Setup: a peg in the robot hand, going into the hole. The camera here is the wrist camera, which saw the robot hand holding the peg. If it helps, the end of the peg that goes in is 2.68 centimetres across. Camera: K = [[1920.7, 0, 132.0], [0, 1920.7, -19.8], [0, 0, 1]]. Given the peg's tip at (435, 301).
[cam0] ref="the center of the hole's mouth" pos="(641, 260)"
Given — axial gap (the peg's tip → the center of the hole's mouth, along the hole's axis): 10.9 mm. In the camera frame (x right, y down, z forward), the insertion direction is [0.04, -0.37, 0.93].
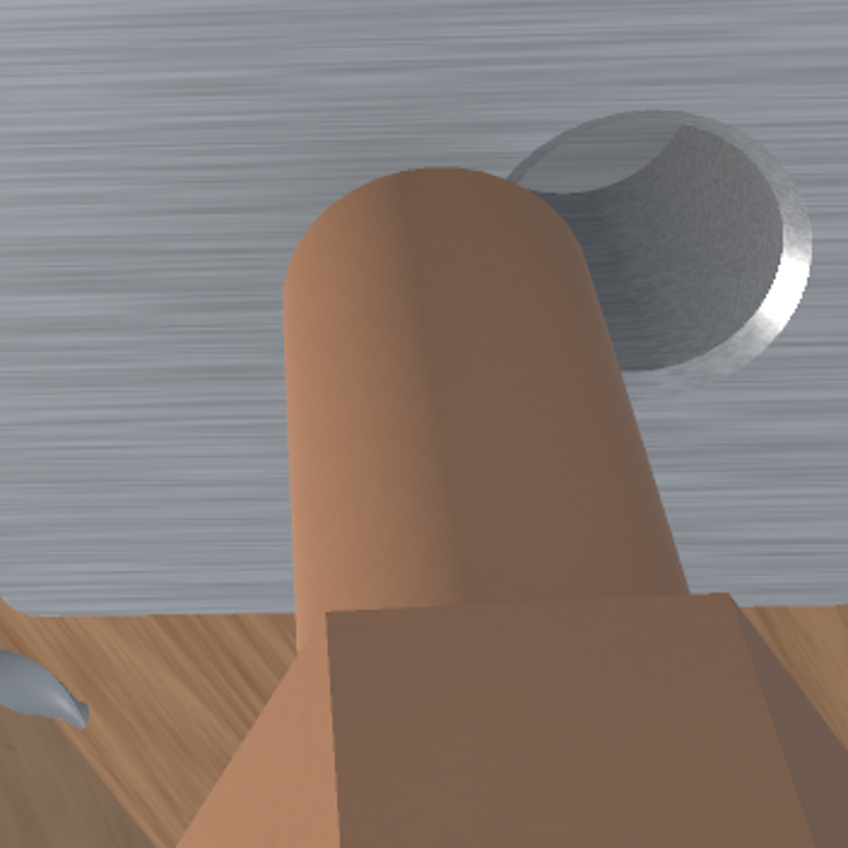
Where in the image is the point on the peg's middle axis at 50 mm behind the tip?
(511, 736)

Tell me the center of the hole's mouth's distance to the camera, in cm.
18.6 cm

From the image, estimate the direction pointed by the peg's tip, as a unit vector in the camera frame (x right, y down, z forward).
[0.05, -0.40, 0.91]

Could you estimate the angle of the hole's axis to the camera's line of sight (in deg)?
32 deg

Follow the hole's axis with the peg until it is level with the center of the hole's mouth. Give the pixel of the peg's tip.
(423, 239)

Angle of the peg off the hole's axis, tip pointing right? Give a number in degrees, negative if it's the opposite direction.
1

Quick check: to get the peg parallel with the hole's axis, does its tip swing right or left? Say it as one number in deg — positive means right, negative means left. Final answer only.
-1

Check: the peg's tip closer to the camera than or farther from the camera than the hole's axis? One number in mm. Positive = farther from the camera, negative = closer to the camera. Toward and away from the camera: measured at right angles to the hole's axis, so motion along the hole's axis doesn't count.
-8.4

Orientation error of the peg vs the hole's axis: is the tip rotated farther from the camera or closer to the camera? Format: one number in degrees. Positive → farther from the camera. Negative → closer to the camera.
-1

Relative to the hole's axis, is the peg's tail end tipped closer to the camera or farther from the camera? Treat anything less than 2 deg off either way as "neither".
neither
